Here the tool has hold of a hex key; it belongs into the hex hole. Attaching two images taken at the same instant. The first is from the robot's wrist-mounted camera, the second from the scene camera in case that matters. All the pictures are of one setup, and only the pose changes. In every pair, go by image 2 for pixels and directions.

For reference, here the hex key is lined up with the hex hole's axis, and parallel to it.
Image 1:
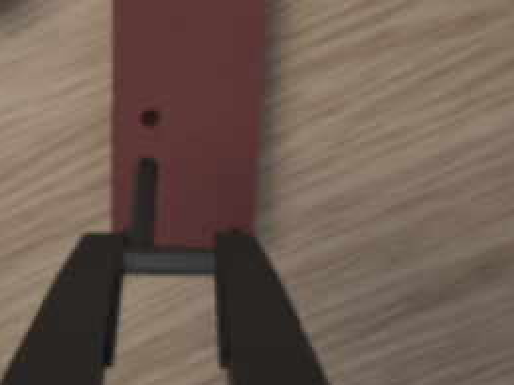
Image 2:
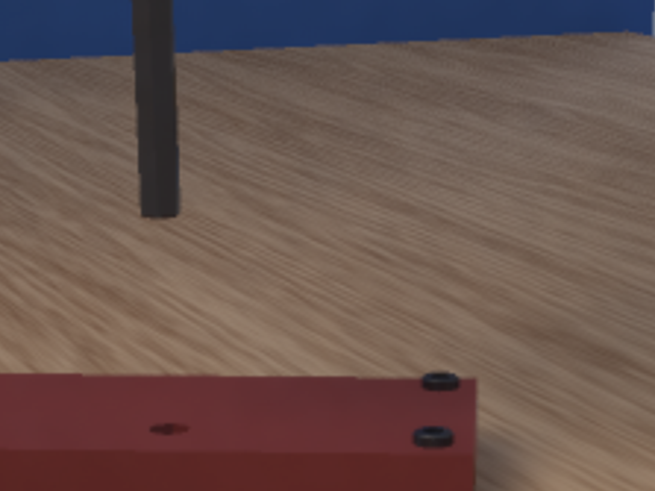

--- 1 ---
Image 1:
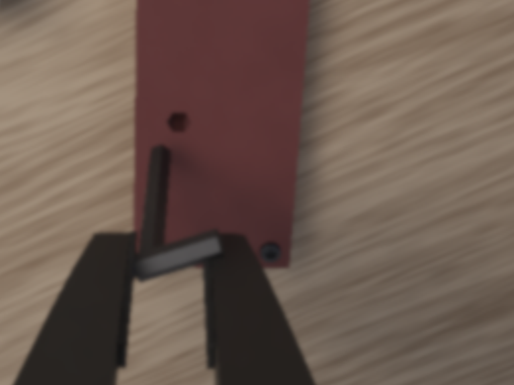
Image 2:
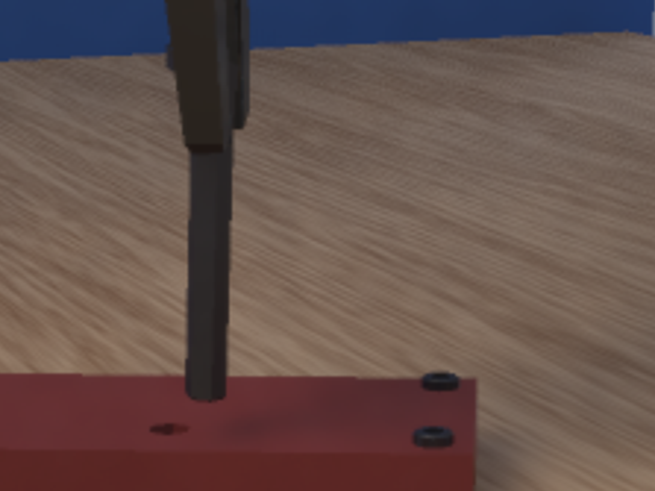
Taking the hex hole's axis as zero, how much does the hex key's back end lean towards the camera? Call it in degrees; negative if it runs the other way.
2
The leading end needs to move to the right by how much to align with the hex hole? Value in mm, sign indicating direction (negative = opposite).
-5.1
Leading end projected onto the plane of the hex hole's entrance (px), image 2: (206, 437)
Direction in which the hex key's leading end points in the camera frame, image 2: [-0.06, 0.92, 0.38]

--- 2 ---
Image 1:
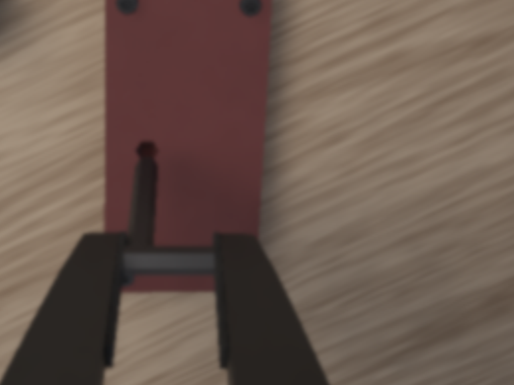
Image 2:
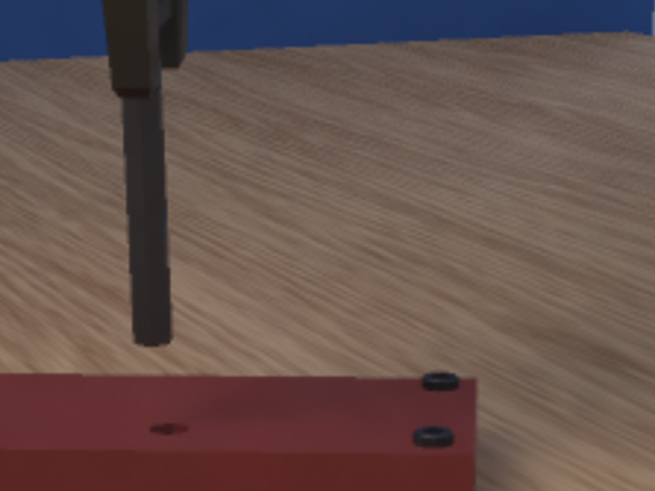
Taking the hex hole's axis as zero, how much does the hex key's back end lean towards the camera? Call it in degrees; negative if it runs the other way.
2
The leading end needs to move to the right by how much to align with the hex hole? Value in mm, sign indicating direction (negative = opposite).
1.7
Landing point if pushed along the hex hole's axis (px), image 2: (156, 428)
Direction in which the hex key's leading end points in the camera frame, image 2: [0.00, 0.92, 0.38]

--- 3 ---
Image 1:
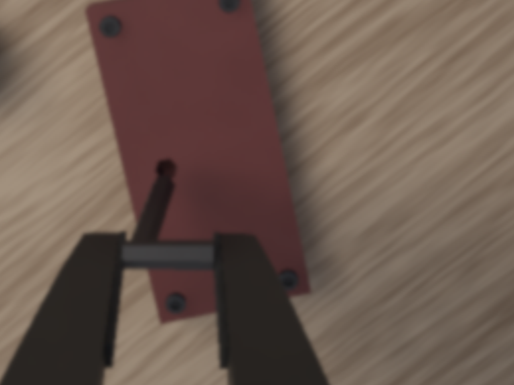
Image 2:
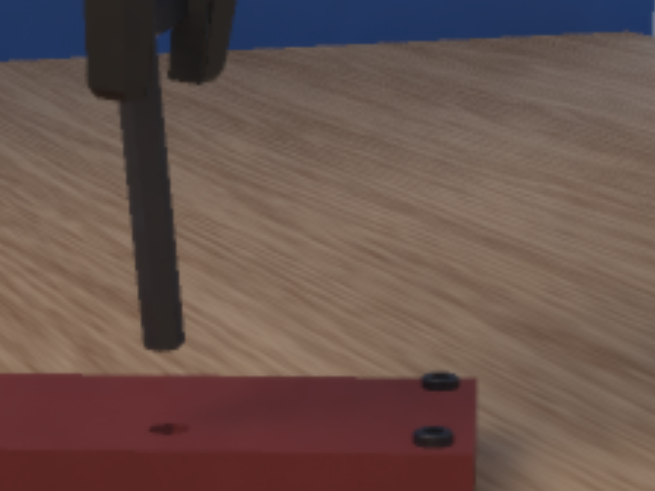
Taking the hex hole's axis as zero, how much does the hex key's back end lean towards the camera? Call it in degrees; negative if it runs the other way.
3
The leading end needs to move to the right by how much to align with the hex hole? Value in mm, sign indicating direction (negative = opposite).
0.2
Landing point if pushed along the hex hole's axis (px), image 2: (168, 429)
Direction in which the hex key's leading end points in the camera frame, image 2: [0.05, 0.91, 0.41]

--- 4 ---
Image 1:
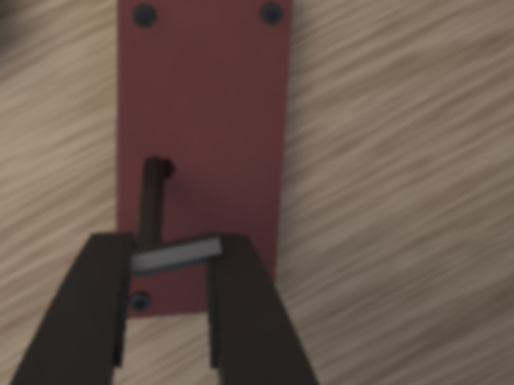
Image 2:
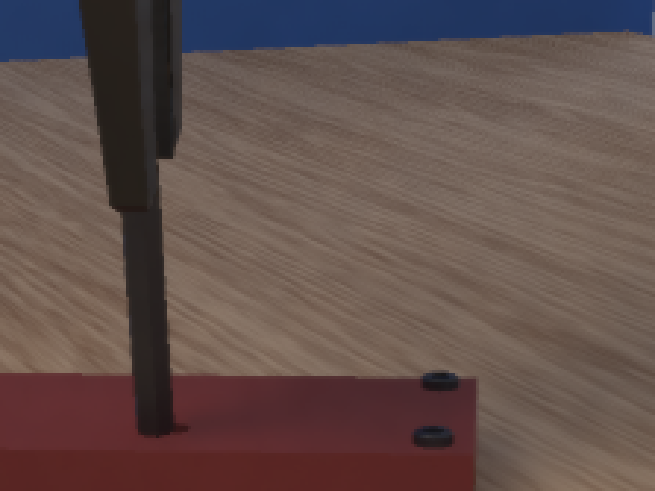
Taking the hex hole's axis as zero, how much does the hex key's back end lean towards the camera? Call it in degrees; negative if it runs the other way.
9
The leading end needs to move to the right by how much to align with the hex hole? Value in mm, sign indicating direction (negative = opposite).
1.8
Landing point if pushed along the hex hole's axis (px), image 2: (156, 434)
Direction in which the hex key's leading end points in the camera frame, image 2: [0.00, 0.87, 0.49]
